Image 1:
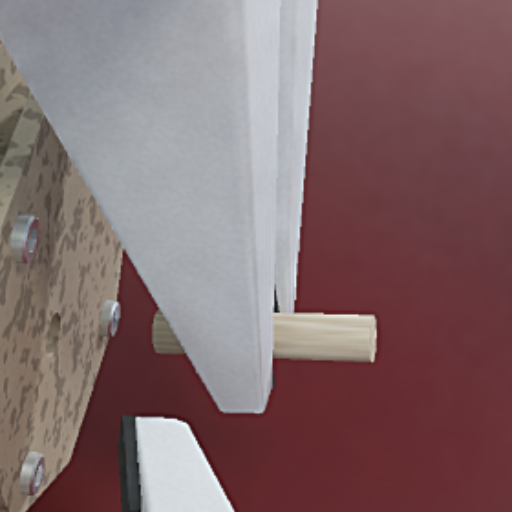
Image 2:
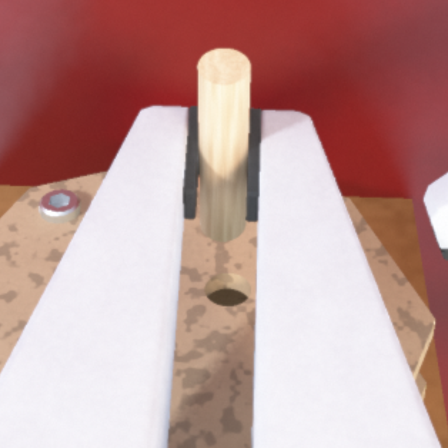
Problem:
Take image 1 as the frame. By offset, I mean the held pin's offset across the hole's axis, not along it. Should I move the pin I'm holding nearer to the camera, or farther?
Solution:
I should move it farther.
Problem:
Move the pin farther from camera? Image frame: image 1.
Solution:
Yes
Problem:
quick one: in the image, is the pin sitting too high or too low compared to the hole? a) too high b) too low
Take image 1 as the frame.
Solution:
a
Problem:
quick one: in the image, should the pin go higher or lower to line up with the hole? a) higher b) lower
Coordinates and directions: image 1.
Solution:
b
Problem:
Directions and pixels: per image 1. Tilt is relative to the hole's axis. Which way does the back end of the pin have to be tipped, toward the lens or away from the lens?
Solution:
Away from the lens
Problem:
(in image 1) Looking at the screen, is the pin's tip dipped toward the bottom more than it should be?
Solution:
Yes
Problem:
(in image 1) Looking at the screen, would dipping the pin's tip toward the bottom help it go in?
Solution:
No
